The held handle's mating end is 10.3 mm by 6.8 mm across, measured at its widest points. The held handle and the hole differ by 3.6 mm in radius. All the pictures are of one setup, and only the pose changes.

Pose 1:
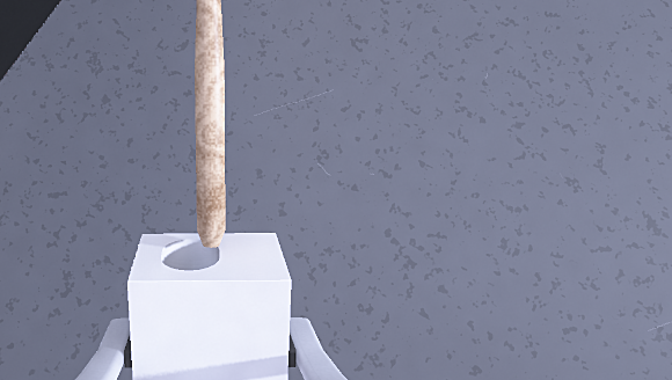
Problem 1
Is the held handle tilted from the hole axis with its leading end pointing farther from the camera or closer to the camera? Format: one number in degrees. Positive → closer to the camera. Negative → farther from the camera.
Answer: 7

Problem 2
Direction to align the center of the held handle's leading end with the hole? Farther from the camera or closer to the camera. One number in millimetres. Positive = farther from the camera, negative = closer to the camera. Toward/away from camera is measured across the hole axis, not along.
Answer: -2.0

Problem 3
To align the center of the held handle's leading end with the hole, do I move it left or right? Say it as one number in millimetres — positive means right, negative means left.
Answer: -5.1

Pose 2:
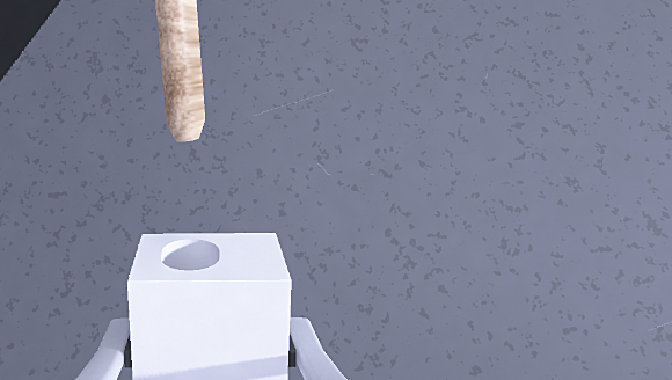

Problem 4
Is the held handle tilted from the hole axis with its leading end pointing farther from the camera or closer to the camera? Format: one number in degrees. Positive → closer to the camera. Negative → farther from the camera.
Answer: 5

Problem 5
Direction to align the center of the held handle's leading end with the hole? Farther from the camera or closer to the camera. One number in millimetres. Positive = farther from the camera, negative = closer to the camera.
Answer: 5.6

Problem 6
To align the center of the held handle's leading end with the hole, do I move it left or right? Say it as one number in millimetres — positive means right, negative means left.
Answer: 0.1

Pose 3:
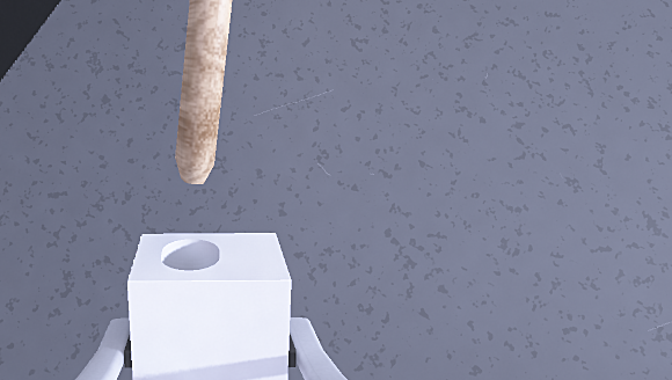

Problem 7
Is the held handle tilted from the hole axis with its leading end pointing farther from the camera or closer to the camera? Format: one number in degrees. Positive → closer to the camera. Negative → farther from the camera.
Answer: 4

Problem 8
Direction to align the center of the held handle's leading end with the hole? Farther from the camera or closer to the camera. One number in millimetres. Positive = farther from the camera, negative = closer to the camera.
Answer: 15.3

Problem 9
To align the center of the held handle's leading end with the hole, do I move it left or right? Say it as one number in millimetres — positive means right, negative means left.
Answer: -0.8

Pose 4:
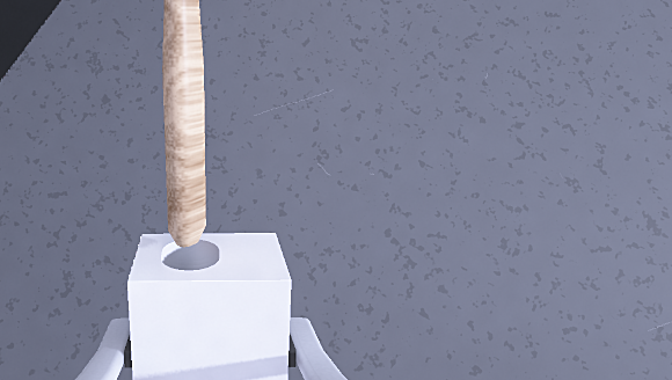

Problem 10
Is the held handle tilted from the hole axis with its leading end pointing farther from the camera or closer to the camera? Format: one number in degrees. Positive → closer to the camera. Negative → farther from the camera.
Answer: 0

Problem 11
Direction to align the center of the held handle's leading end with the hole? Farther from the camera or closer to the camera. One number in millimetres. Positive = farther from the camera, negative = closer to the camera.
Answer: -1.6

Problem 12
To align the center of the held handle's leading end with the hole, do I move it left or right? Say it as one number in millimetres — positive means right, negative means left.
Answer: 0.6

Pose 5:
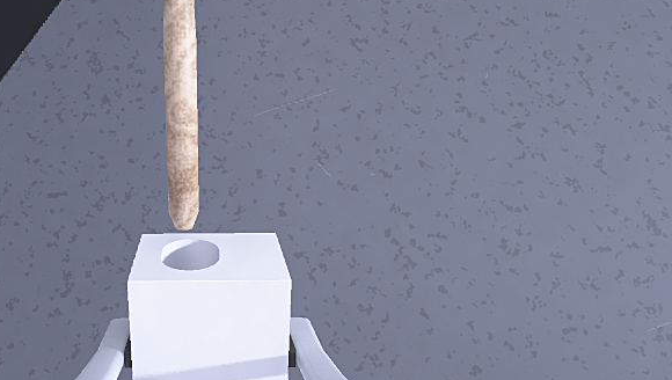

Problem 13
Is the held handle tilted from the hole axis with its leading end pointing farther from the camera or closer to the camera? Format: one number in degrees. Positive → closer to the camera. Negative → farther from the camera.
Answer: 0

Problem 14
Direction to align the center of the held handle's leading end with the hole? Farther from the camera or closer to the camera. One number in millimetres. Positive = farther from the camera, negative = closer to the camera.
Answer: 2.0

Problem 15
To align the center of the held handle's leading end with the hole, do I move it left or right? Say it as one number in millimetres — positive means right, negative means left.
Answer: 1.3

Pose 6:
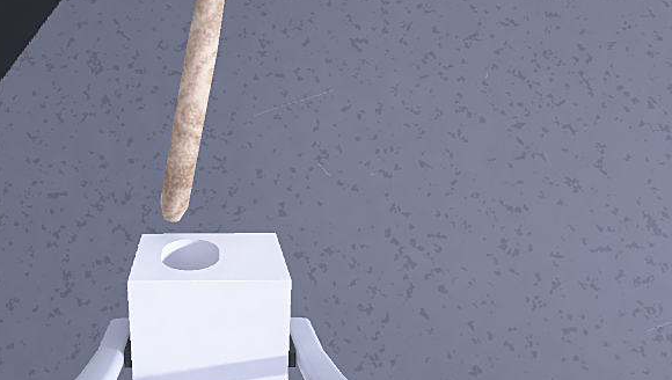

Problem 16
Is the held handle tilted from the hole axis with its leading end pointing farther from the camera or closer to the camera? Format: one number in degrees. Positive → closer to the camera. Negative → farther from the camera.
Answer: -3

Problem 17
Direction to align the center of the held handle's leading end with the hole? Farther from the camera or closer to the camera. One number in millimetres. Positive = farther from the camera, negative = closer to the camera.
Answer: -5.2

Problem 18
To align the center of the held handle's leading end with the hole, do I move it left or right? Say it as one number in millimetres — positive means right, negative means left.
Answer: 4.3

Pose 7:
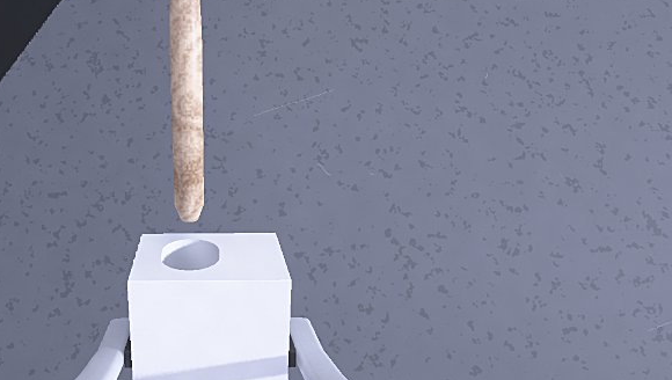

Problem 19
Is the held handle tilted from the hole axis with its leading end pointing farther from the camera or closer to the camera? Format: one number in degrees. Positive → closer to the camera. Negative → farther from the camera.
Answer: 0

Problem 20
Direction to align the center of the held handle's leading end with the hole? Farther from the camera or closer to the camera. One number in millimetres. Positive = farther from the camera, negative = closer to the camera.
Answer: 0.0

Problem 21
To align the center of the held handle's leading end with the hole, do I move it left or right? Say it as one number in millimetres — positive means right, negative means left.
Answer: 0.0

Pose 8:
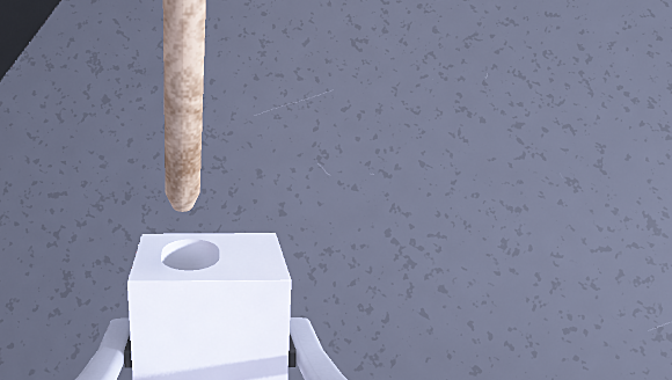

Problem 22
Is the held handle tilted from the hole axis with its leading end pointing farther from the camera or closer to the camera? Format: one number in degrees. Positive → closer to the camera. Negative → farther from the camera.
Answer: -15

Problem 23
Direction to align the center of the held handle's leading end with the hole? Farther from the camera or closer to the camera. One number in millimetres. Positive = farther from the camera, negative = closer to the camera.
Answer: 16.0

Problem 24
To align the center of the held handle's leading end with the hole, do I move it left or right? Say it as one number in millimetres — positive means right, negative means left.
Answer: 1.4
